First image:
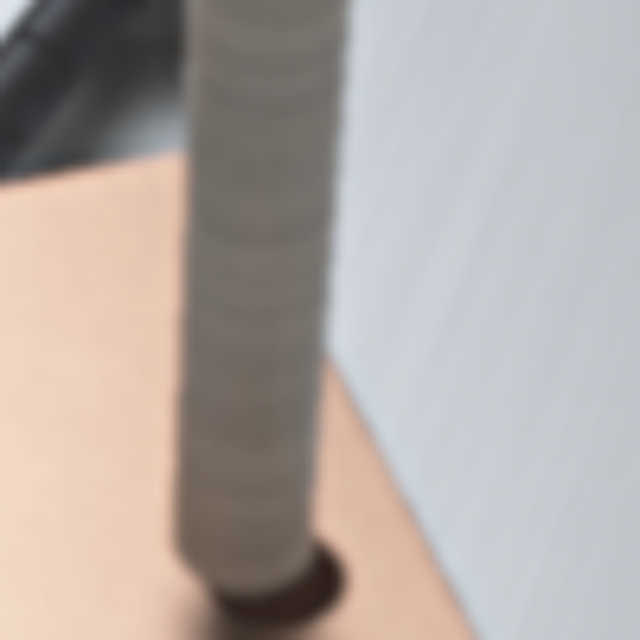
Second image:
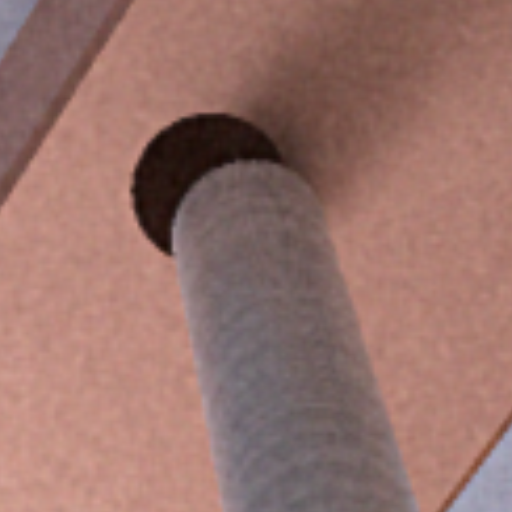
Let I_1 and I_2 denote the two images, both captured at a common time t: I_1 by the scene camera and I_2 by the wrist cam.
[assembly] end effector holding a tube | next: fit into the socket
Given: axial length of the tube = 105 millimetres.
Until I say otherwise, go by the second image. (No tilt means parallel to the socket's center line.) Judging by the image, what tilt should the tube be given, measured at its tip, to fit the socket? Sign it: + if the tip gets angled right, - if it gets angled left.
3°

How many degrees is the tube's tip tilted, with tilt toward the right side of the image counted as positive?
-3°

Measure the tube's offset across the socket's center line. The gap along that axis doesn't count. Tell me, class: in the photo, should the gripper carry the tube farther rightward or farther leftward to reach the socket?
It should carry it farther leftward.

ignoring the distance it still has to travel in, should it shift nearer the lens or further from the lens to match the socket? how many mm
nearer the lens, 1.4 mm

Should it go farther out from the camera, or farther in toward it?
Farther in toward the camera, 1.4 mm.

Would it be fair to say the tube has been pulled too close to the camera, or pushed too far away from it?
pushed
